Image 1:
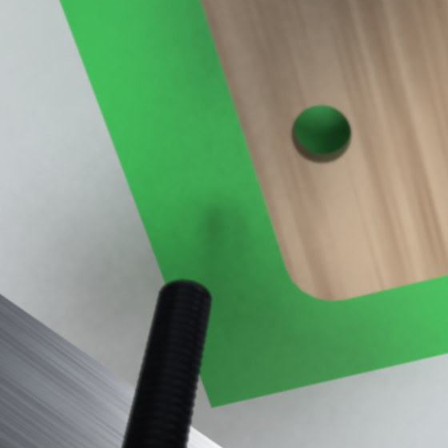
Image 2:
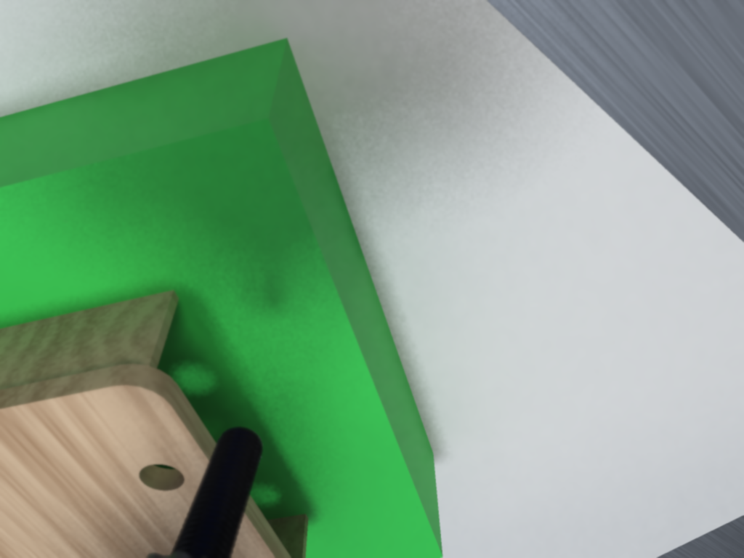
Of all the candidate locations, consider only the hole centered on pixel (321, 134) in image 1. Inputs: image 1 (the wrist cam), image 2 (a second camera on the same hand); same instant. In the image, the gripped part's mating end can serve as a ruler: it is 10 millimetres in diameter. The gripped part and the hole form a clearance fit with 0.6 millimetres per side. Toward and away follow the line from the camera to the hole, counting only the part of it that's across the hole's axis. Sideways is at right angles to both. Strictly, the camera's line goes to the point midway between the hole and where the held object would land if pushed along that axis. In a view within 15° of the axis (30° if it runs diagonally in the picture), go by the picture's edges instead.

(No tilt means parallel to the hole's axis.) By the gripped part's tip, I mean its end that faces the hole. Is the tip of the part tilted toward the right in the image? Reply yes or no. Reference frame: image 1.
no
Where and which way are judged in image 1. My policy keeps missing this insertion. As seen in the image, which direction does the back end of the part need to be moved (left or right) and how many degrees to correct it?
Left, 8 degrees
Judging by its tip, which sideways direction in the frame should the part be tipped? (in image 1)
Right
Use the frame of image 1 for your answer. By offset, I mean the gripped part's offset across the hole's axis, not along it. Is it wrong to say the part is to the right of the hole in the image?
Yes
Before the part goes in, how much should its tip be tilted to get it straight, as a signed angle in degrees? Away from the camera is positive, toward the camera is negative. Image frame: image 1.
+19°
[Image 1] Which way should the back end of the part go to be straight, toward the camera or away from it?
Toward the camera, by 19°.
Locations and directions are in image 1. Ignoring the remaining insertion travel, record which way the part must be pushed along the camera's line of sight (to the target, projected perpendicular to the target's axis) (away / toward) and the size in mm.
Toward, 35 mm
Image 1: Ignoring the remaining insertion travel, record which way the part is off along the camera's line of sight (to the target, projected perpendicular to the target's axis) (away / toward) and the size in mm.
Away, 35 mm
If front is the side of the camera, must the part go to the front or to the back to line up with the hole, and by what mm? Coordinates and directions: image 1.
To the front, 35 mm.
